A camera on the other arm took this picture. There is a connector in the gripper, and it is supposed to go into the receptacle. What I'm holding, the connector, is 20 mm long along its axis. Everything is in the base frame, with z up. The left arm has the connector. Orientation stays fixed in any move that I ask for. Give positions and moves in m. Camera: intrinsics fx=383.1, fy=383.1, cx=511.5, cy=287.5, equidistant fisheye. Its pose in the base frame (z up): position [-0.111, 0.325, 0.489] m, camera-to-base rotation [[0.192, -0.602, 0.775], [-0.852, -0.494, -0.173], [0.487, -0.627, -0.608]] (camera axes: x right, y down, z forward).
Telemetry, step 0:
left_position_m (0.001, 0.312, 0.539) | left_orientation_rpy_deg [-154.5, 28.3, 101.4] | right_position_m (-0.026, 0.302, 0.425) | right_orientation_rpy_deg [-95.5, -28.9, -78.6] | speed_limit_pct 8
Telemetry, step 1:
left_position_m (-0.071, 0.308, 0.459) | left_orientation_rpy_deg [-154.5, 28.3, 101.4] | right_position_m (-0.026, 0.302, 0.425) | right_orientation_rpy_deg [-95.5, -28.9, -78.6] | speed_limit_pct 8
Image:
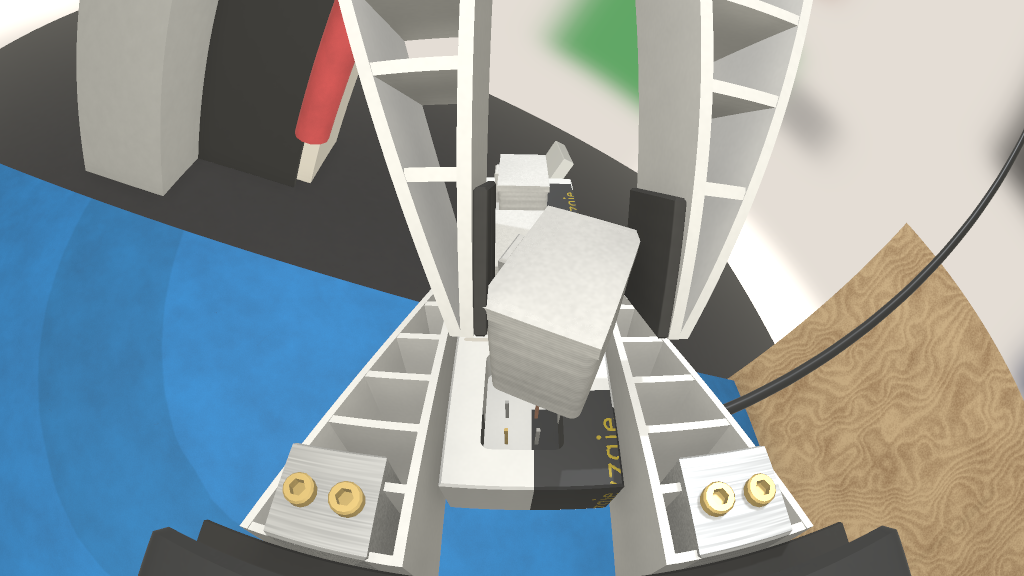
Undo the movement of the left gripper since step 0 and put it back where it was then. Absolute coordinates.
(0.001, 0.312, 0.539)

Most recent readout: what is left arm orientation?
[-154.5, 28.3, 101.4]

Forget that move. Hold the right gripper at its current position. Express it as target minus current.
(0.000, 0.000, 0.000)
